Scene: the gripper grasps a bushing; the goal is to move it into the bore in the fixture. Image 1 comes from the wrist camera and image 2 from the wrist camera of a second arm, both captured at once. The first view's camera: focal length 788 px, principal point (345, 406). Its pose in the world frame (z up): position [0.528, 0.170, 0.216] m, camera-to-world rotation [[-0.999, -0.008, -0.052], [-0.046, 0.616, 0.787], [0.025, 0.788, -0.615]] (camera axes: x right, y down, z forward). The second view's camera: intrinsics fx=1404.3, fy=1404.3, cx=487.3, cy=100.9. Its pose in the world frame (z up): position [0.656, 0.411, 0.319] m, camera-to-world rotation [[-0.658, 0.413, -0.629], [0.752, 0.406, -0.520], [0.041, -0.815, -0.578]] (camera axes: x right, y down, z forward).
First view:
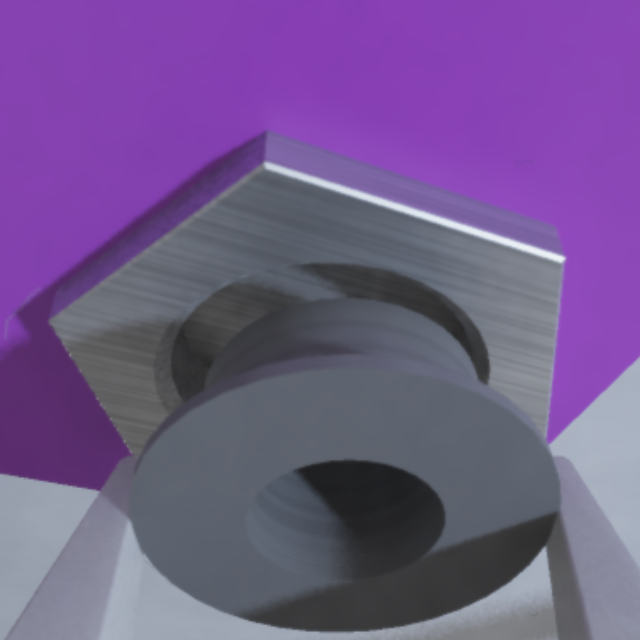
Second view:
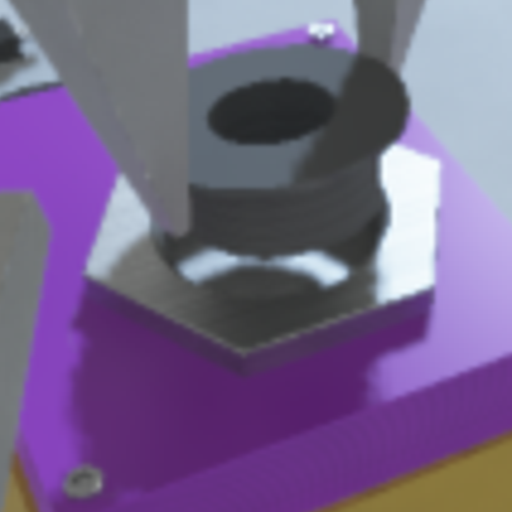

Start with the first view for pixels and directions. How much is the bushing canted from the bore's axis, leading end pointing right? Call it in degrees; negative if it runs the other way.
-0.2
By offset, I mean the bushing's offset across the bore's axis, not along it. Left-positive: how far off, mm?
-2.5 mm
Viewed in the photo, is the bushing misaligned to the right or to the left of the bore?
Right
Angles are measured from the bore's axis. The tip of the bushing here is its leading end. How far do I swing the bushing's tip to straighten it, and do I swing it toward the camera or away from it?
7.0°, toward the camera
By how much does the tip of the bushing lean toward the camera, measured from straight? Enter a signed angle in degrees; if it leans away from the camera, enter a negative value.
-7.0°
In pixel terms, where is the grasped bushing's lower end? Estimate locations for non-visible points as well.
(341, 408)
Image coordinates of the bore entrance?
(322, 387)
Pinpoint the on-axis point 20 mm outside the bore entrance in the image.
(324, 516)
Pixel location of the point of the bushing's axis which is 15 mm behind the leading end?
(345, 495)
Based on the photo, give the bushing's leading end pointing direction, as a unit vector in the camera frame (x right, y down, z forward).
[-0.03, -0.71, 0.71]
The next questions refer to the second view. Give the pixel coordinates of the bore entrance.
(271, 214)
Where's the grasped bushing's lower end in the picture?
(285, 199)
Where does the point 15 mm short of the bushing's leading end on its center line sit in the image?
(274, 131)
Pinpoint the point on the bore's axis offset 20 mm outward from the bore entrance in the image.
(266, 128)
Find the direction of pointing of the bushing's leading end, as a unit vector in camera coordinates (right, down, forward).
[0.05, 0.86, 0.51]
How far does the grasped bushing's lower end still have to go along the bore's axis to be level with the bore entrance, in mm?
2.7 mm
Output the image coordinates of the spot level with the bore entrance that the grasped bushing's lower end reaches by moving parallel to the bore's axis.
(285, 210)
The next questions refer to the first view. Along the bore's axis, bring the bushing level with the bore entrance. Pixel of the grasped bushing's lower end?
(341, 392)
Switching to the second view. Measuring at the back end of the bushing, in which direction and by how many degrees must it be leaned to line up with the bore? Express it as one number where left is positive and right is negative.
-4.6°
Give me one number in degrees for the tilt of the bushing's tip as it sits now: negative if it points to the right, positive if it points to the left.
-4.6°
